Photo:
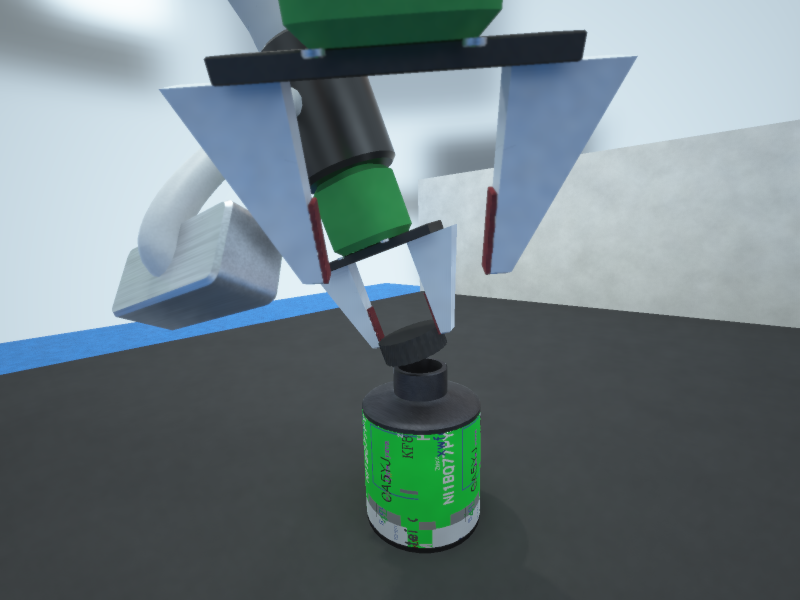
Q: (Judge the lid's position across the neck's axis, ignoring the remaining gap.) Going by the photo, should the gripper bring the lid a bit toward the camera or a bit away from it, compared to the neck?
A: A bit away from the camera, 4.9 mm.

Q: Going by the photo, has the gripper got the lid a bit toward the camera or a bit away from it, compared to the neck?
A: A bit toward the camera, 4.9 mm.

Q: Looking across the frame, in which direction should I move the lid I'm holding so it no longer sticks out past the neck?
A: To the right.

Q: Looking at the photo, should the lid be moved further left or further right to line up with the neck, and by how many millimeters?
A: Further right, 2.3 mm

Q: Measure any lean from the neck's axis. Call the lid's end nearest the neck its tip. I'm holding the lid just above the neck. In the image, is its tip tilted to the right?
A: Yes

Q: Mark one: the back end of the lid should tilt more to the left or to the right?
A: right
